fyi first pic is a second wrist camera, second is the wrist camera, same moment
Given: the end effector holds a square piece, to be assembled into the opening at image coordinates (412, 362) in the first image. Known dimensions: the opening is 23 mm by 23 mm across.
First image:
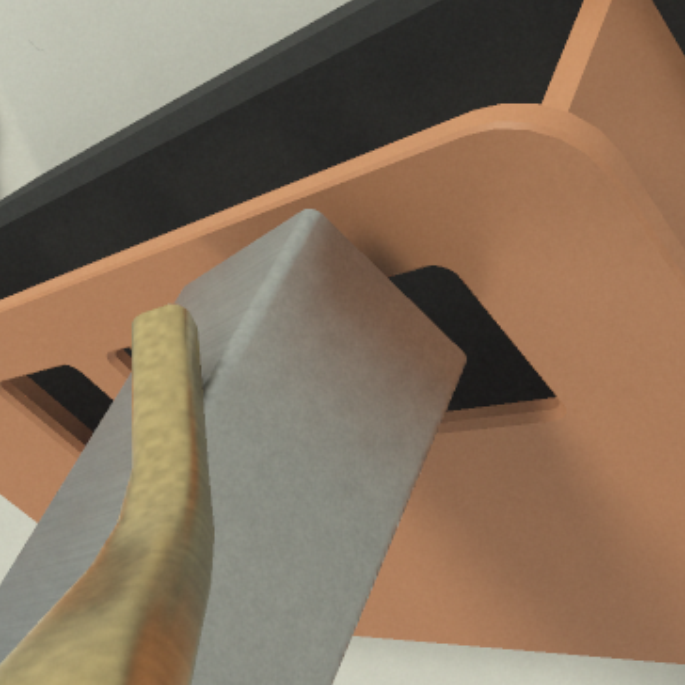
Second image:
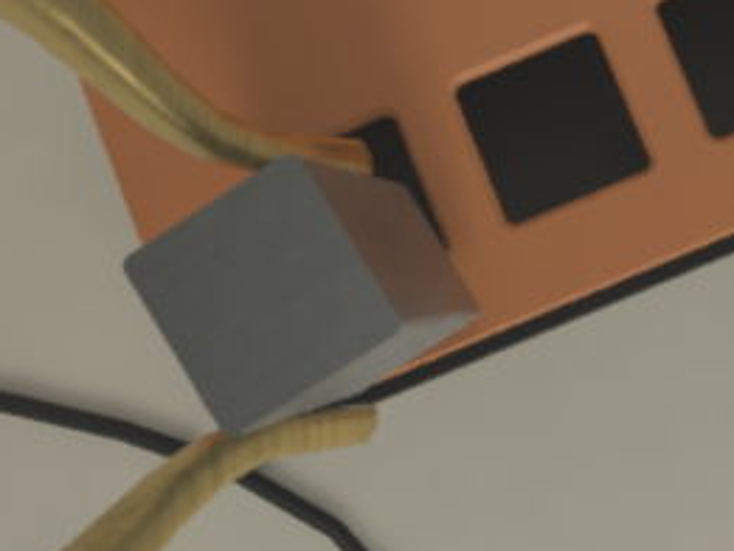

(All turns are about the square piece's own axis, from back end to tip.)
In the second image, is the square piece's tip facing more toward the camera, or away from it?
Away
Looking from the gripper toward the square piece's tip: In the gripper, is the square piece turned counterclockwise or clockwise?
Counterclockwise
